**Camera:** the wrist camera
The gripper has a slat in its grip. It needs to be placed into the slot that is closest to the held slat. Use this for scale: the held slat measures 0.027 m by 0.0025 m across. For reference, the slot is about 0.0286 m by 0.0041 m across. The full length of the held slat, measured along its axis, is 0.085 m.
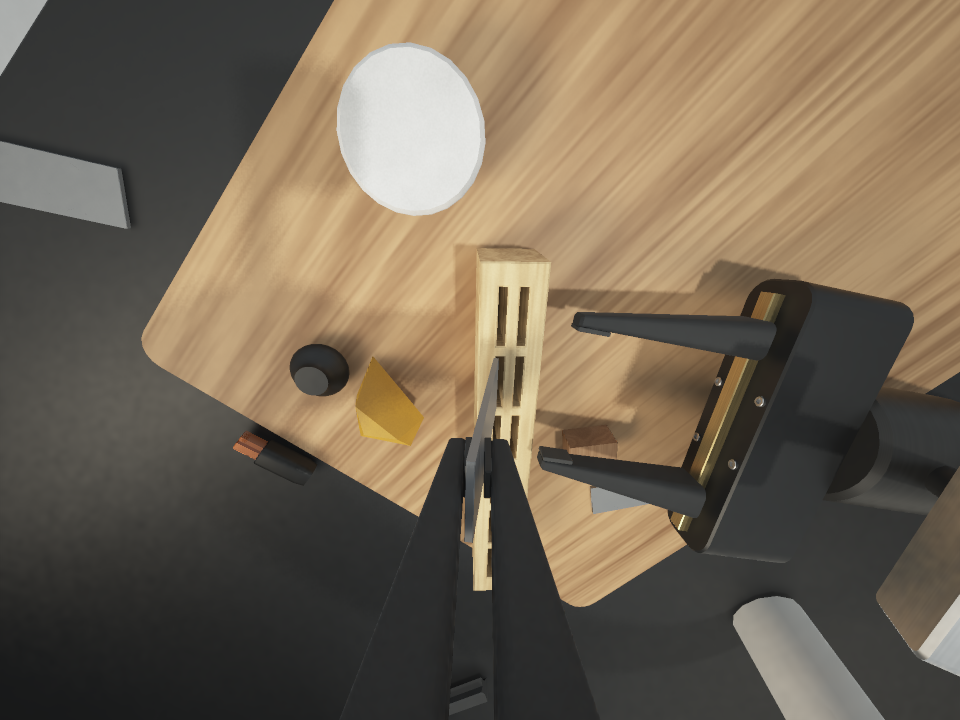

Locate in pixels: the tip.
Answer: [495, 383]
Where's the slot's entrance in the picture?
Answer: [499, 383]
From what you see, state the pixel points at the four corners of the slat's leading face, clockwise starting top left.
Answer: [493, 357], [498, 358], [496, 408], [491, 408]
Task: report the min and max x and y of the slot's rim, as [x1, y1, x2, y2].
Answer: [494, 357, 504, 407]
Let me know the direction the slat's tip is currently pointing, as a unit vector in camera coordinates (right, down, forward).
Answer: [0.12, -0.32, 0.94]
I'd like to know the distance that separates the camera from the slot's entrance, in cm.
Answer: 17.9 cm
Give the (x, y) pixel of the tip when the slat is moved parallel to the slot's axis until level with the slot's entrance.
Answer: [494, 382]
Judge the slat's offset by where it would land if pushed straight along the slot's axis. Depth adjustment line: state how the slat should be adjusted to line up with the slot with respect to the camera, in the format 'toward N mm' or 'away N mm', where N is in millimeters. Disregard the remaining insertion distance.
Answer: away 1 mm
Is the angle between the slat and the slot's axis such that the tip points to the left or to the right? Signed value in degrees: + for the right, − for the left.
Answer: 8
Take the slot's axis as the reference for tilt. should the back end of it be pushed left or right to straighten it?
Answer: right
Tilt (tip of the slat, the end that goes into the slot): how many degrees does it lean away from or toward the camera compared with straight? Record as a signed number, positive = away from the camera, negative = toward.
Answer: 8°
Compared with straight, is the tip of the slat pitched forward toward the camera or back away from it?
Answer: The tip is pitched back away from the camera.
